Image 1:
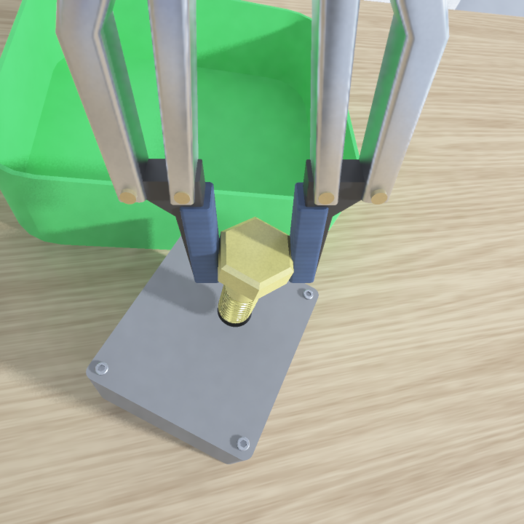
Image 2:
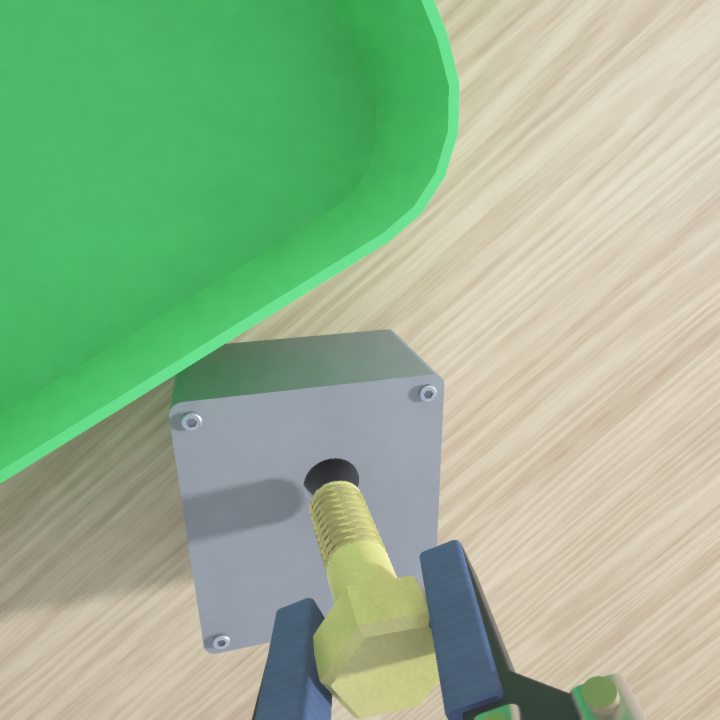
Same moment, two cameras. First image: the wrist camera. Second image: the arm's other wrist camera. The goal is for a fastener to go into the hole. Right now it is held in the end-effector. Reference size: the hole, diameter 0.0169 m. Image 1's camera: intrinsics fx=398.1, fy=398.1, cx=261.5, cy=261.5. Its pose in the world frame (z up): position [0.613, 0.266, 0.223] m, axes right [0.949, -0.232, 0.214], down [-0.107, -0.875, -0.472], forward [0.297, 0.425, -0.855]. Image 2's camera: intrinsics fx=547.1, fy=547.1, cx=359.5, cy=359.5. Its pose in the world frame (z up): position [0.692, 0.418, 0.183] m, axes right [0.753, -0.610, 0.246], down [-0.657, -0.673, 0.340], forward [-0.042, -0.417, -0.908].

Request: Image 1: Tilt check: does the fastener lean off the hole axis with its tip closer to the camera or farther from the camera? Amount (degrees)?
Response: 1° farther
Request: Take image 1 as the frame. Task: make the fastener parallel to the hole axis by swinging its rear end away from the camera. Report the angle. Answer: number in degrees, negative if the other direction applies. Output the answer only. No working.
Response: 1
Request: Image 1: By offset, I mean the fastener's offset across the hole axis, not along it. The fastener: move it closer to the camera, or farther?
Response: Farther
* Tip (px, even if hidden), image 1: (234, 307)
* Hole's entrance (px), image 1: (234, 310)
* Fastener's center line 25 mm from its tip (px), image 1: (243, 285)
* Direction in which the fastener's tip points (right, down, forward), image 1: [-0.20, 0.46, 0.87]
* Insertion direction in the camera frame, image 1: [-0.21, 0.47, 0.86]
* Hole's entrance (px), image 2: (331, 483)
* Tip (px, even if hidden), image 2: (335, 502)
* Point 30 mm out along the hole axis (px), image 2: (355, 549)
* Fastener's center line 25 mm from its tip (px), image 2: (356, 563)
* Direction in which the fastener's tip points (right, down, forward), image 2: [-0.24, -0.36, 0.90]
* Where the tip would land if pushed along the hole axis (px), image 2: (330, 488)
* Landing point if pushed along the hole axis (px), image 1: (232, 313)
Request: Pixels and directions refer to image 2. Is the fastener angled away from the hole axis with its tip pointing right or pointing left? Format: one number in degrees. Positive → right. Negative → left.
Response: 1
